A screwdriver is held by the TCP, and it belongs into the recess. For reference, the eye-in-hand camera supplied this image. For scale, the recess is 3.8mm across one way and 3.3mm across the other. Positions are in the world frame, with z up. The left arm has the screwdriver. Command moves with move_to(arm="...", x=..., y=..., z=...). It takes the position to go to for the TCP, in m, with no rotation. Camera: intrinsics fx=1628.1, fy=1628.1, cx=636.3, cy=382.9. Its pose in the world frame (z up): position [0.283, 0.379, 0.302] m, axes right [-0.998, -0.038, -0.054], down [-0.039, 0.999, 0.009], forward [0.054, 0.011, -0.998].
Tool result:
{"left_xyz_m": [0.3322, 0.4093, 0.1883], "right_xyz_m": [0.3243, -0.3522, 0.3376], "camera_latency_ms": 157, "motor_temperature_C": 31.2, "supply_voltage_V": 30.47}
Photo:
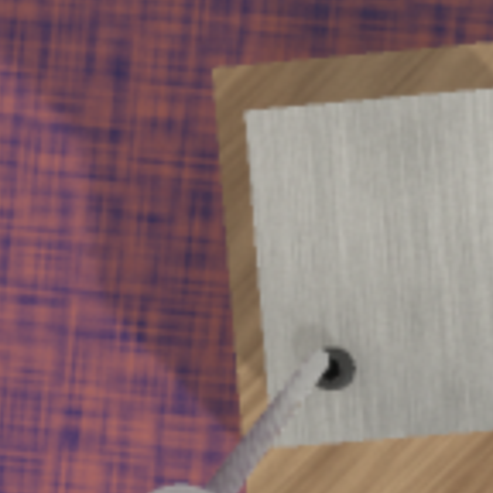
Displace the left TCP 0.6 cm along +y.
move_to(arm="left", x=0.3322, y=0.4153, z=0.1883)
